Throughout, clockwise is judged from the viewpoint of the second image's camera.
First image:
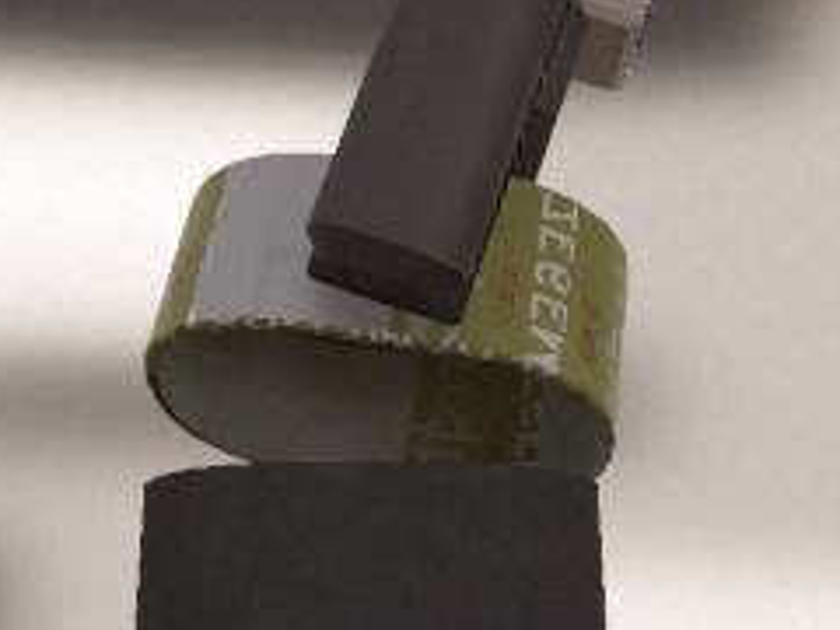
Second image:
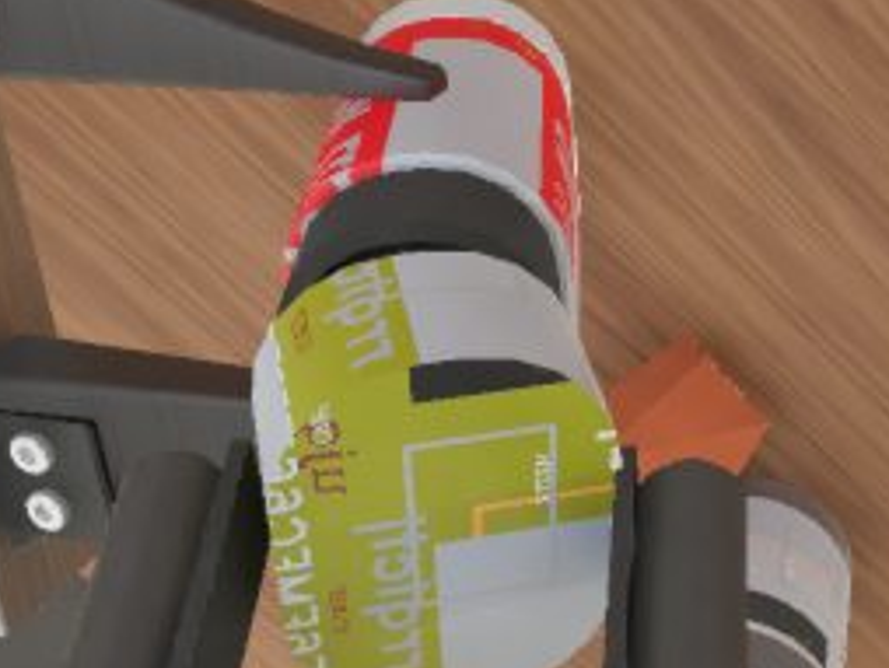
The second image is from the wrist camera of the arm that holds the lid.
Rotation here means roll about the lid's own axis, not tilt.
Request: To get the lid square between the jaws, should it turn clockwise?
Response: no
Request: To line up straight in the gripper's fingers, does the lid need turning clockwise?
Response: no
